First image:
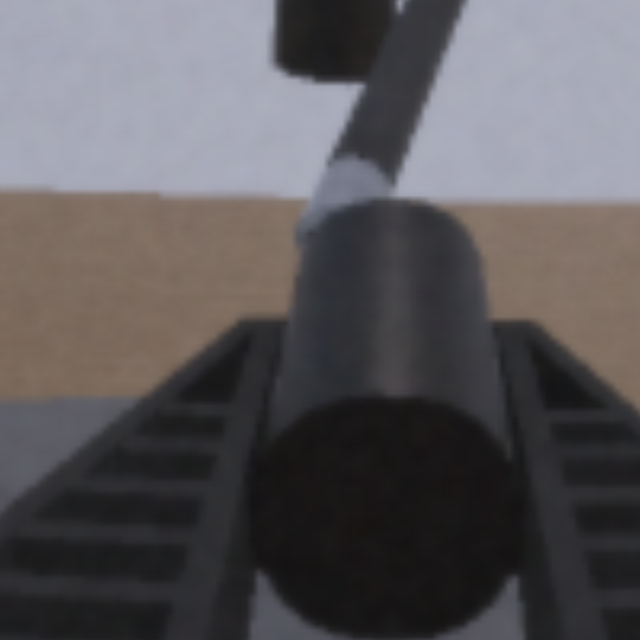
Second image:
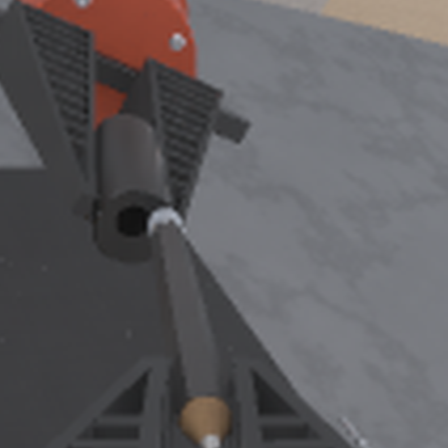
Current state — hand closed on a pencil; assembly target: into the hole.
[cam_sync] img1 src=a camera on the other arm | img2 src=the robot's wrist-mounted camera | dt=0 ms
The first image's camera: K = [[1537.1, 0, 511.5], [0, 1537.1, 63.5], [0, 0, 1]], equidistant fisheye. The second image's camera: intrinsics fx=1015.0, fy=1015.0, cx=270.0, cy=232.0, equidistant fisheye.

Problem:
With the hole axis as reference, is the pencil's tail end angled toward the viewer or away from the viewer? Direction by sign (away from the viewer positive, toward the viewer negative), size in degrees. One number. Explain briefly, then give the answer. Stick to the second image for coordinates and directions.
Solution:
Leading end at (164, 223)
50 mm back along its center line: (177, 283)
If it were straight, that would be at (193, 354)
The difference has a component of 66.0 px toward the viewer
At about 4.55 px/mm, that's 66.0 / 4.55 = 14.5 mm
Its tail end leans asin(14.5 / 50) = 17° that way, so its leading end points away from the viewer
=> -17
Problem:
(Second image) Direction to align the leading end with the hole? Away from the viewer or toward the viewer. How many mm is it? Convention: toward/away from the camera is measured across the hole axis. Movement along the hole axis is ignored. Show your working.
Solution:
The second image: leading end at (164, 223), hole at (133, 221)
The first image: leading end at (330, 248), hole at (400, 281)
Let g be the gap along the axis, d the offset away from the second image's camera, and s the offset to the right in the second image
s ≈ 7.0 mm
In the second image it looks 1.5 mm out along the axis: 0.48 g + 0.87 d - 0.03 s = 1.5
In the first image it looks 3.1 mm out along the axis: 0.34 g - 0.75 d + 0.56 s = 3.1
Solving: g = 0.9 mm, d = 1.5 mm
=> 1.5 mm toward
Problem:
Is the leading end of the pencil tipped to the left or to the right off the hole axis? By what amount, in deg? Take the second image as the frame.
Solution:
1 deg right
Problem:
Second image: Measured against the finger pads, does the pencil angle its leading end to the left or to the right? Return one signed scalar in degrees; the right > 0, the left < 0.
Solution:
-5
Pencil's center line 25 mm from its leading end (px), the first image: (382, 125)
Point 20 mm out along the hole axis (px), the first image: (400, 216)
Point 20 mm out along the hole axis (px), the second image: (140, 267)
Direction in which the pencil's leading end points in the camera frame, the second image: [-0.14, -0.22, 0.96]
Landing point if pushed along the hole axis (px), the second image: (164, 221)
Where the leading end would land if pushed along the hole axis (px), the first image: (329, 251)
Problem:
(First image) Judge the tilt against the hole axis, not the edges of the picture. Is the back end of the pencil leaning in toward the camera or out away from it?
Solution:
toward
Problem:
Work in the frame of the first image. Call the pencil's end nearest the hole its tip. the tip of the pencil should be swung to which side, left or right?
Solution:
right
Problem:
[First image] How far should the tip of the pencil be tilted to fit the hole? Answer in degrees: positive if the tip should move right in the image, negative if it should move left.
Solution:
+10°
